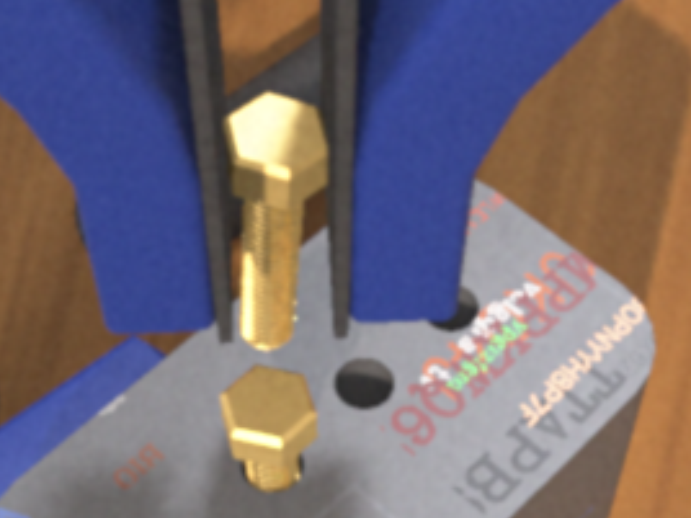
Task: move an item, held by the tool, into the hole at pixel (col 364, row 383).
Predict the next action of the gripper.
Swing the item's back end 4° to the left, pivoting on its tip. Move the item 7 mm to the right and 1 mm away from the viewer. Then guide it straight in.
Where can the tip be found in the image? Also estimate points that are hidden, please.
(266, 328)
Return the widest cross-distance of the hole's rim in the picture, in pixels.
61
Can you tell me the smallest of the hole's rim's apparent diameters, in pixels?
52
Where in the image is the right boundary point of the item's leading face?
(294, 328)
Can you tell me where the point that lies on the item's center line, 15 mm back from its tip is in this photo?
(273, 202)
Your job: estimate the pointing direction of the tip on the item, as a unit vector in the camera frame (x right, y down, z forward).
[-0.12, 0.56, 0.82]
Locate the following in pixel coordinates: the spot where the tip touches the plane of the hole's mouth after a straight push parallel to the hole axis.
(271, 392)
